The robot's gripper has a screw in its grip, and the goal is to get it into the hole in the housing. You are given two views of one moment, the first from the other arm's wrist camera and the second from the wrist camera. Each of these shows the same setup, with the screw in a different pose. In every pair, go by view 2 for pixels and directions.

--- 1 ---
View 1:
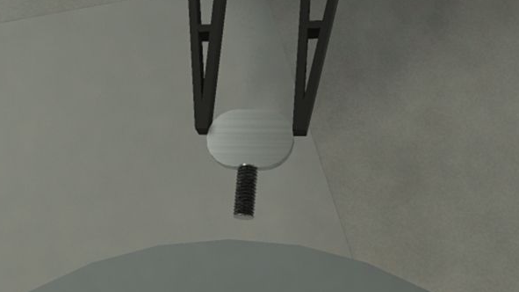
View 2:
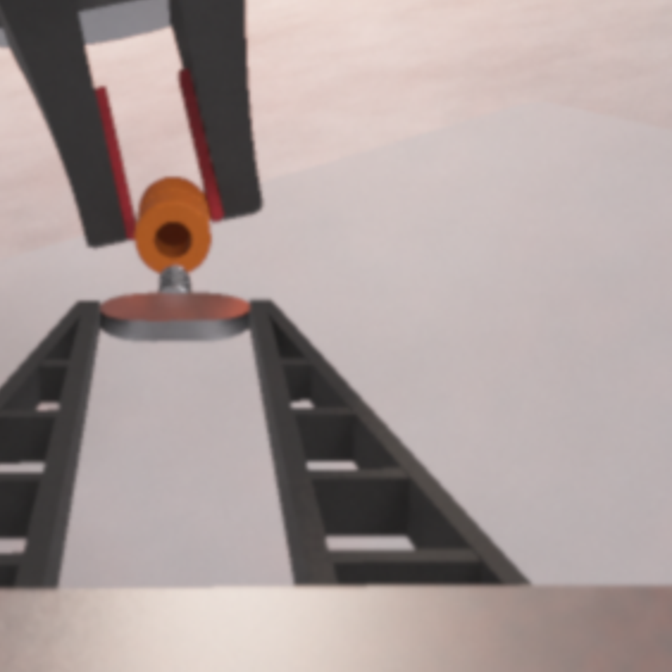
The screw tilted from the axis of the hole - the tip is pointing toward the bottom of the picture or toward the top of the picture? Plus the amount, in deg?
0°
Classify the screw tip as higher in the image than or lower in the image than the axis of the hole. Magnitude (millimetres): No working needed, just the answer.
Lower, 3.2 mm
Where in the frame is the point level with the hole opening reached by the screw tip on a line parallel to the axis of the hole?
(174, 259)
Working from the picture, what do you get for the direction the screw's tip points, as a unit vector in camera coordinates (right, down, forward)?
[-0.01, -0.23, 0.97]

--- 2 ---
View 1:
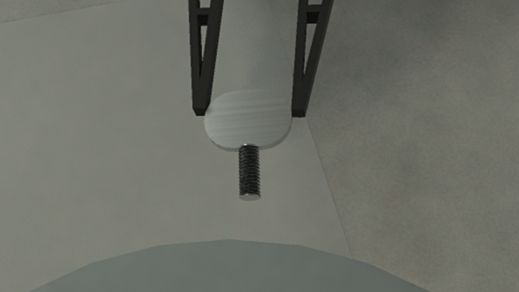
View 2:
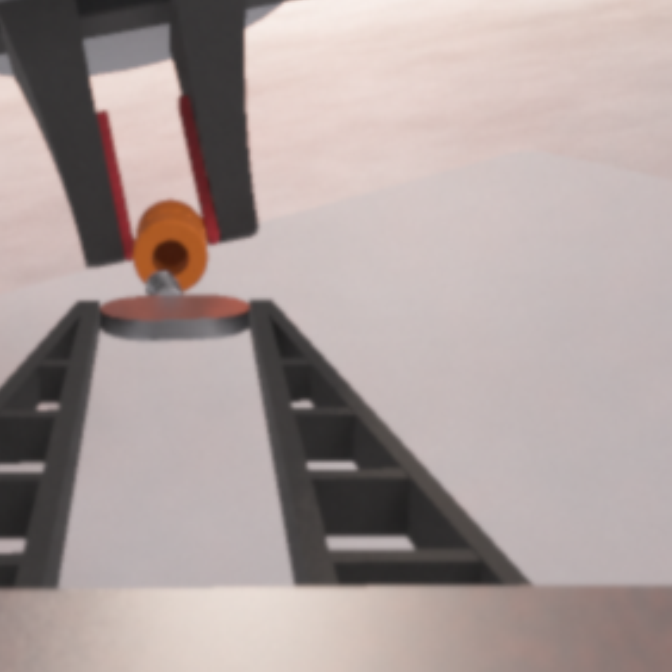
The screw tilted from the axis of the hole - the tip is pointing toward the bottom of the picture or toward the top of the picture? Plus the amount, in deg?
0°
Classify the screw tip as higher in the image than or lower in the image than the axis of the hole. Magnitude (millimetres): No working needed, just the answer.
Lower, 0.9 mm
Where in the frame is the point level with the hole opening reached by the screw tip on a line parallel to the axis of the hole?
(162, 263)
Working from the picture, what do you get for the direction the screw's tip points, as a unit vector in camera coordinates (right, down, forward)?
[-0.12, -0.19, 0.98]

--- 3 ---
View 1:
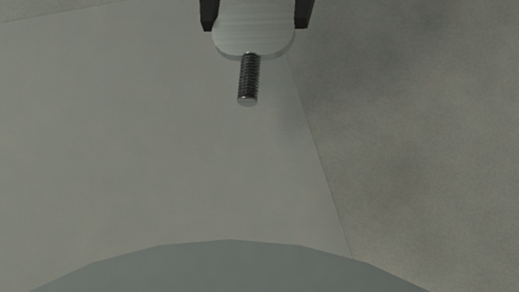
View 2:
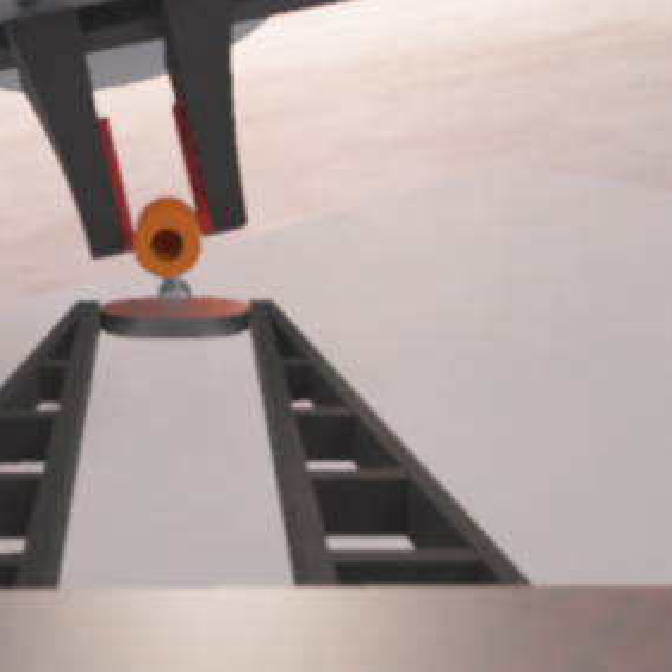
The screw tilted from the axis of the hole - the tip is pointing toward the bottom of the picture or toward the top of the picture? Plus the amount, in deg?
0°
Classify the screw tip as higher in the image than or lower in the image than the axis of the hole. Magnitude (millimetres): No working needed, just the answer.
Lower, 0.7 mm
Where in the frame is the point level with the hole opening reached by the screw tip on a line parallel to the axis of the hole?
(174, 249)
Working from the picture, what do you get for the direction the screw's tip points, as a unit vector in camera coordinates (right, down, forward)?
[-0.01, -0.15, 0.99]

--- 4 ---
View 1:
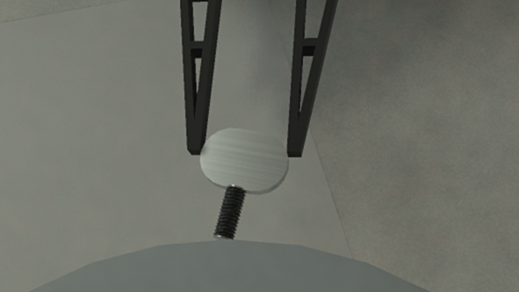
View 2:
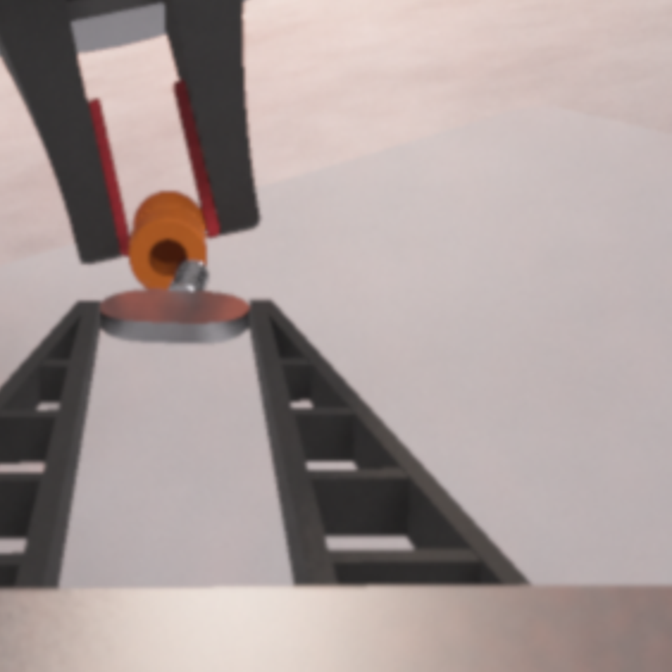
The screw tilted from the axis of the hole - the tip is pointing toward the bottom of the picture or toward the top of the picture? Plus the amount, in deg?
Up, 2°
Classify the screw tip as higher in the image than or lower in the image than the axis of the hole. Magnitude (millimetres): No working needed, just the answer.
Lower, 0.8 mm
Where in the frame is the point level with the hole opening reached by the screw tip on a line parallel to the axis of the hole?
(193, 262)
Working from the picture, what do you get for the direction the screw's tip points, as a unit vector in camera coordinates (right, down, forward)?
[0.15, -0.27, 0.95]

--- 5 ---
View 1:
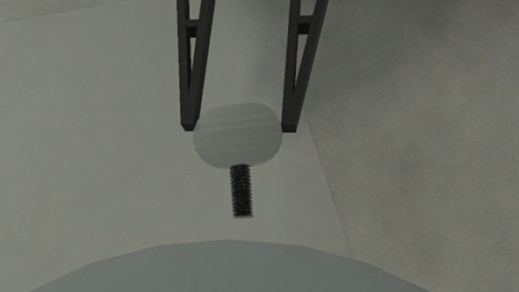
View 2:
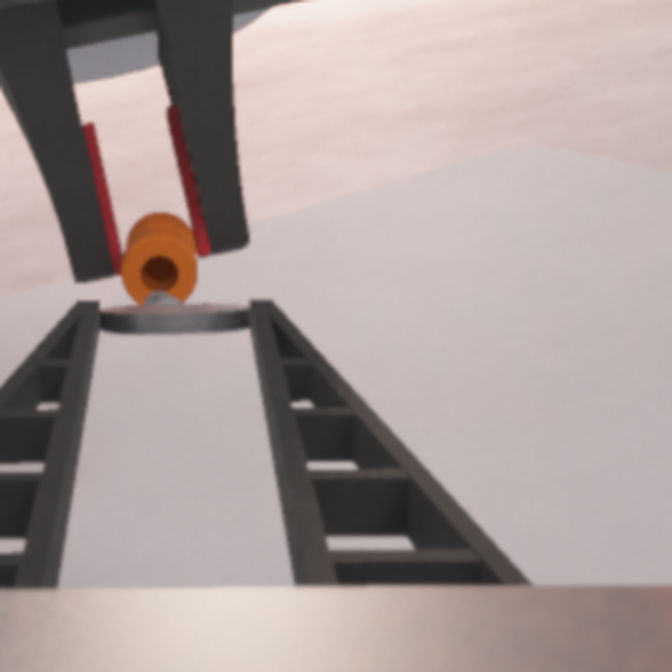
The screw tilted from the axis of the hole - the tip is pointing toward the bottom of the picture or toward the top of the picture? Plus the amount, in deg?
Down, 9°
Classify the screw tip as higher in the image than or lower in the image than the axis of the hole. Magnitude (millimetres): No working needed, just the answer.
Lower, 2.2 mm
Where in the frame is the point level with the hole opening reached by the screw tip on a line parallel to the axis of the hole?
(160, 287)
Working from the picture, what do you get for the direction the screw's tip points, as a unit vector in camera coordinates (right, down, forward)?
[-0.13, -0.03, 0.99]
